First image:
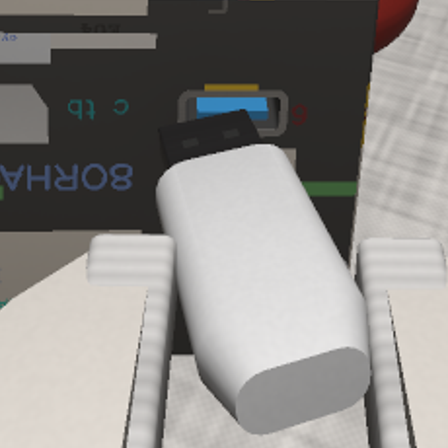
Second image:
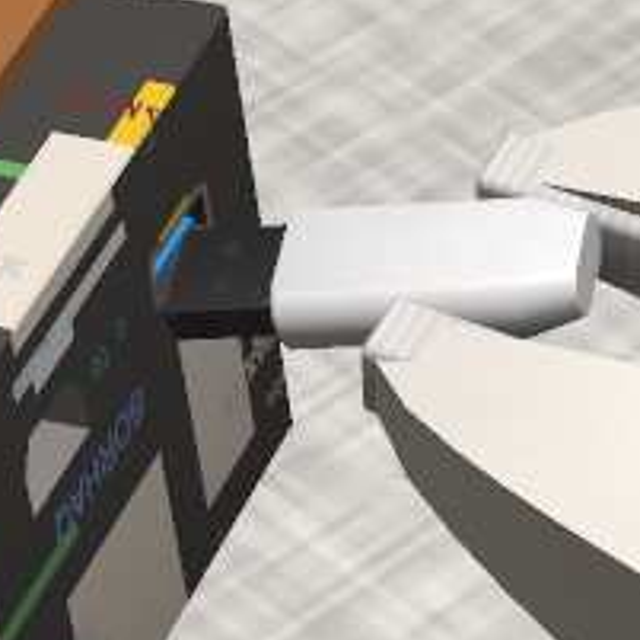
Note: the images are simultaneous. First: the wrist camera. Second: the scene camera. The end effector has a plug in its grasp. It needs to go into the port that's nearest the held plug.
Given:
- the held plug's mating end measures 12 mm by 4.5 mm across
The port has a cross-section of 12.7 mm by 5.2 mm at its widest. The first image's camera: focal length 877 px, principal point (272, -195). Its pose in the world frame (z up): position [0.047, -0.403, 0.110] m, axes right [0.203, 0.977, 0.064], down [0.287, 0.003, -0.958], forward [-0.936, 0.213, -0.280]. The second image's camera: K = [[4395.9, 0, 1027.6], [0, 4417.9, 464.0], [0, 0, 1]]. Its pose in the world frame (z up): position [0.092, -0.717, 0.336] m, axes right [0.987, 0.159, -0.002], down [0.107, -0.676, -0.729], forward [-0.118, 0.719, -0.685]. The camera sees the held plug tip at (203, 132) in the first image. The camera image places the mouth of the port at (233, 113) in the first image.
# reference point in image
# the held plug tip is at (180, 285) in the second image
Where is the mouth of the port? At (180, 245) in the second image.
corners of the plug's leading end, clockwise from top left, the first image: (157, 126), (245, 107), (248, 137), (160, 157)
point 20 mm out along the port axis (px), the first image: (242, 223)
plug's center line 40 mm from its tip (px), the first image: (290, 354)
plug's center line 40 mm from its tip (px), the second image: (549, 266)
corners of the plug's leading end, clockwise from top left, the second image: (186, 228), (198, 257), (175, 342), (162, 312)
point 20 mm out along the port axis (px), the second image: (358, 279)
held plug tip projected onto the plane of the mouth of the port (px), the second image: (168, 282)
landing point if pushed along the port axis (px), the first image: (203, 125)

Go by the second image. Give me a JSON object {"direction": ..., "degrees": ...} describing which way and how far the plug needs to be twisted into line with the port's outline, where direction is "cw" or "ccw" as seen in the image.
{"direction": "cw", "degrees": 7}

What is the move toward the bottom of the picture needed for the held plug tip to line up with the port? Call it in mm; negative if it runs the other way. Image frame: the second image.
-4

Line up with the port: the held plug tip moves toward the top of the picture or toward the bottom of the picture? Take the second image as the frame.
up

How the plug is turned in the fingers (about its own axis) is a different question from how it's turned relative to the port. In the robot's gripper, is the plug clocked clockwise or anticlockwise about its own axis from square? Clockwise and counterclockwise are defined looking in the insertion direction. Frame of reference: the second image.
anticlockwise

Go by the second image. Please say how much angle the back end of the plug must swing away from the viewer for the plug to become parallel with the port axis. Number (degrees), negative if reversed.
-1

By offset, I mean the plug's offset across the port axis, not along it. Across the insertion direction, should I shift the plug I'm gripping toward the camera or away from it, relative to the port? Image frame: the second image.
I should shift it away from the camera.

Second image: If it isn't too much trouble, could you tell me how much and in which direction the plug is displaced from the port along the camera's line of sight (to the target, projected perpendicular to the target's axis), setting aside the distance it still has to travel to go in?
2 mm toward the camera

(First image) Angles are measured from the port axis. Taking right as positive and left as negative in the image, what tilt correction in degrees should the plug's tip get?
11°

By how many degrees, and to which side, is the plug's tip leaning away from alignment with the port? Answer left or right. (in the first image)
11 degrees, left
